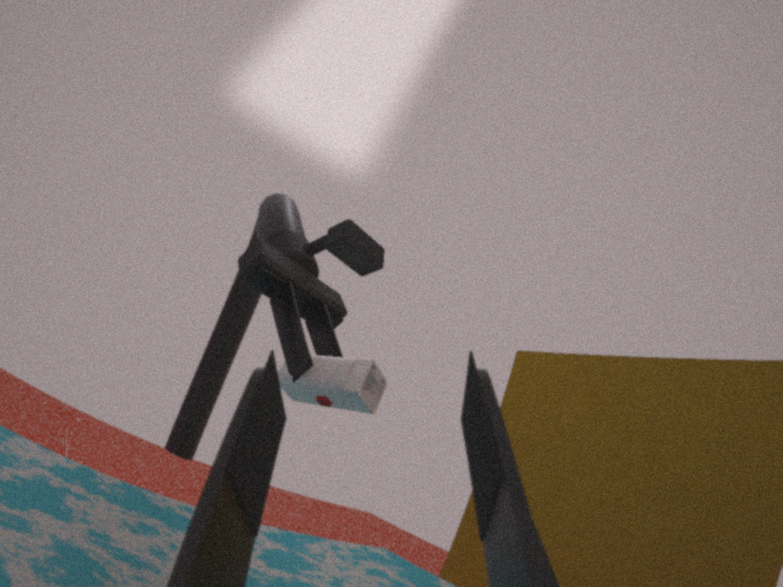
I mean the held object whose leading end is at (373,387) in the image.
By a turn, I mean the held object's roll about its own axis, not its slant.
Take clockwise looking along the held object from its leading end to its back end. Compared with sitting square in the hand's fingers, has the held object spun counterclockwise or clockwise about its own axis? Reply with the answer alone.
Clockwise
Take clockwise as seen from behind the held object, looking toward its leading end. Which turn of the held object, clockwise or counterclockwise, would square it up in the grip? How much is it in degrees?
Clockwise, 17 degrees
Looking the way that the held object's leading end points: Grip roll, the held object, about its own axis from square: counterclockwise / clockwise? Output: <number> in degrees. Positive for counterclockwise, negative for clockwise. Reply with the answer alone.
17
